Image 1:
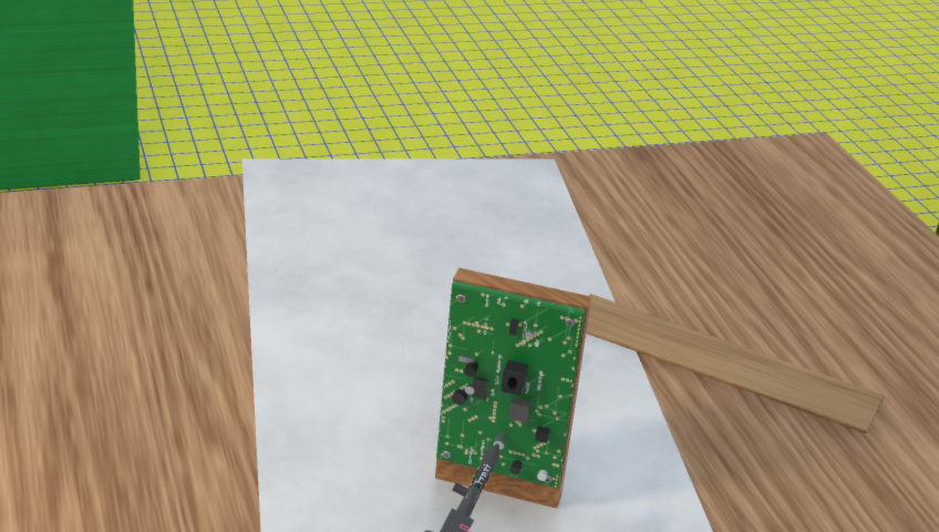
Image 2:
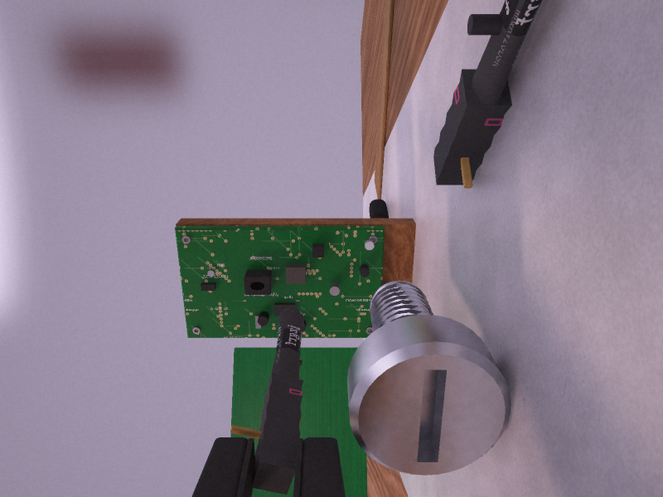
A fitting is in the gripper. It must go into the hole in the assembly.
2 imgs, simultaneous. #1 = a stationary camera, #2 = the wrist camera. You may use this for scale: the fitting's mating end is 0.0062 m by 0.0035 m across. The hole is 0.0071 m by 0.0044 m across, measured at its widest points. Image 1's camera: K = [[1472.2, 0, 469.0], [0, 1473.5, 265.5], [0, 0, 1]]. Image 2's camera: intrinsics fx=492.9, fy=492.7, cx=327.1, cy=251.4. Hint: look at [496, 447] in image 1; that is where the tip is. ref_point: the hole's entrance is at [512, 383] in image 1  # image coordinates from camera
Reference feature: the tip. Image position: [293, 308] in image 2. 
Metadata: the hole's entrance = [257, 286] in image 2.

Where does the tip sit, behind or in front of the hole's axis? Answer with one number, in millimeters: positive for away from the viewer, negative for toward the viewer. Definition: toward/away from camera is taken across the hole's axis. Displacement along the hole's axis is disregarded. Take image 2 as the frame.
-5.0

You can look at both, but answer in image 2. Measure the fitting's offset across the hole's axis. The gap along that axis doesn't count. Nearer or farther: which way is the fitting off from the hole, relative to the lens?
Nearer

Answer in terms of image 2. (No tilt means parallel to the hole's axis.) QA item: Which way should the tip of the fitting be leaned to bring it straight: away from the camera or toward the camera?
The tip should be leaned 2° away from the camera.

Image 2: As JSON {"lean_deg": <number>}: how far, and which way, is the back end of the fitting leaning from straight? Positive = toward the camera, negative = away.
{"lean_deg": -2}

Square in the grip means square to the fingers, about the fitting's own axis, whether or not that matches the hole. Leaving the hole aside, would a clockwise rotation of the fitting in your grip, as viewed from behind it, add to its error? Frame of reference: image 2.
Yes
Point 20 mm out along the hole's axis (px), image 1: [501, 408]
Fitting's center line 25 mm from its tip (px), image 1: [479, 481]
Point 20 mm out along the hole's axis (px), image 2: [251, 305]
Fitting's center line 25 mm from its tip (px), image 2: [289, 340]
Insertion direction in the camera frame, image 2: [0.00, -0.36, 0.93]
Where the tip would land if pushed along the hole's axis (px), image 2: [296, 284]
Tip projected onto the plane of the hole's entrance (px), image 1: [509, 416]

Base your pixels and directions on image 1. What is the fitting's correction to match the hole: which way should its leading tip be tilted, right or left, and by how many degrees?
Left, 2 degrees

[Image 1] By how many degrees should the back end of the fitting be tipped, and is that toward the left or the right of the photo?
2°, toward the right.

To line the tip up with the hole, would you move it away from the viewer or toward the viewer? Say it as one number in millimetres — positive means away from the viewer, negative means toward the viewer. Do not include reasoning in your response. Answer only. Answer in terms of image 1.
-18.2
